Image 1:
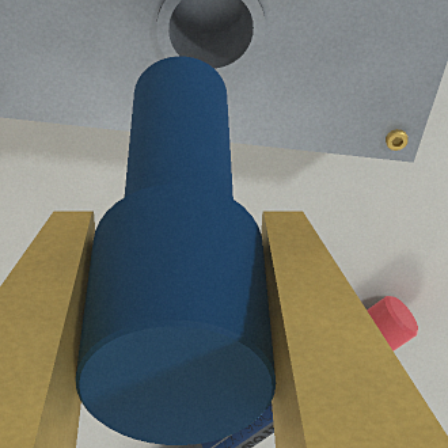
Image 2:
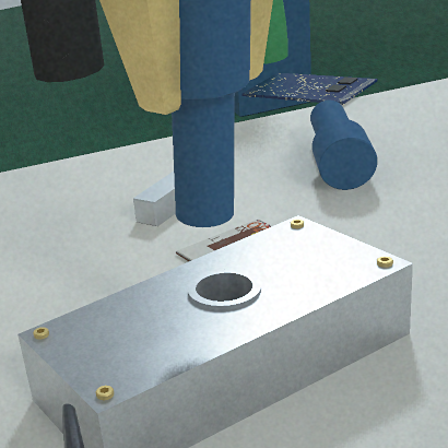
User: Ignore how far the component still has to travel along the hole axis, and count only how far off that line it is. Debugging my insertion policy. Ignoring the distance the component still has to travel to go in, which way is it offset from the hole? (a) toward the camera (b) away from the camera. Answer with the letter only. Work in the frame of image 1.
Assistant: b

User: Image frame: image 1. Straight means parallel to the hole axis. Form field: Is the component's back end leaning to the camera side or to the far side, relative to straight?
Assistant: The back end leans 5.5° to the far side.

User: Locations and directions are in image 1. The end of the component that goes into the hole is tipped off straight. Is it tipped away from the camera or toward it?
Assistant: toward

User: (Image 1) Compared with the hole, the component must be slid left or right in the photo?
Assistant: Right
